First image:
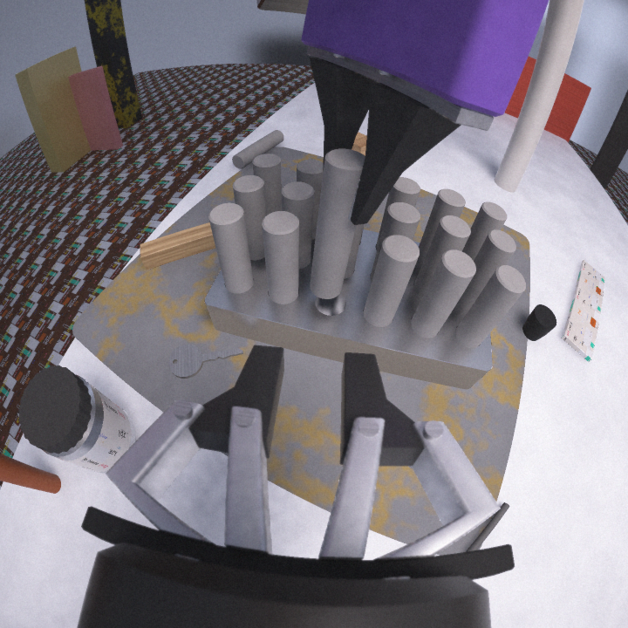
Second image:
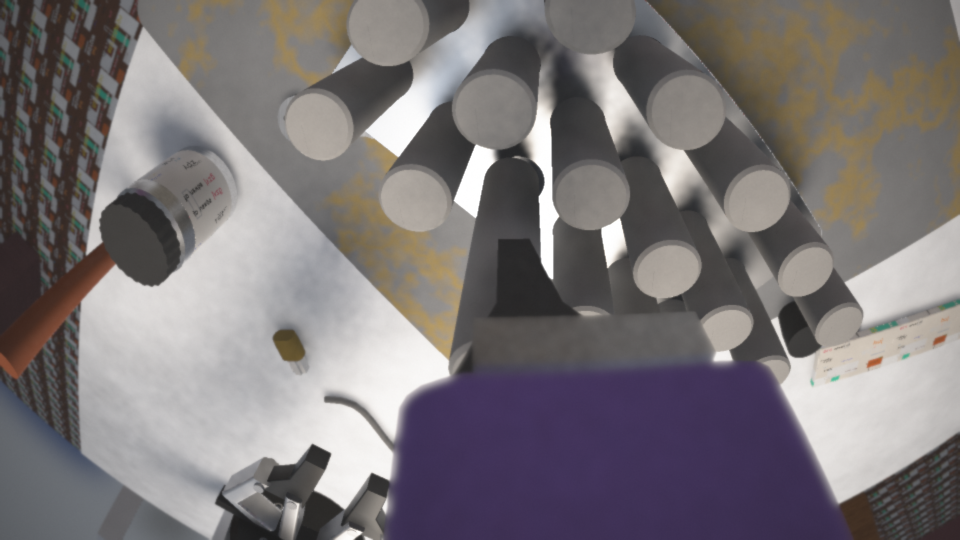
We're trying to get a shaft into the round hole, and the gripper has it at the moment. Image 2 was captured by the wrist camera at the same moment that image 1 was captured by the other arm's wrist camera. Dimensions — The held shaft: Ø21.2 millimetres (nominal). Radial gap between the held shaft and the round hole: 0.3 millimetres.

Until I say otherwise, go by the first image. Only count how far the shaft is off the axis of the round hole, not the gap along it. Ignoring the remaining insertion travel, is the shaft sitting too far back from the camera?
Yes.

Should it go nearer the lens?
Yes

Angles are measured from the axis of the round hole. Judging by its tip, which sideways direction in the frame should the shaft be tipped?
Right

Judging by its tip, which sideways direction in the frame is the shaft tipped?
Left

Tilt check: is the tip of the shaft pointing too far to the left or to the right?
left

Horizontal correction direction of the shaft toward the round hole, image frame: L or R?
R
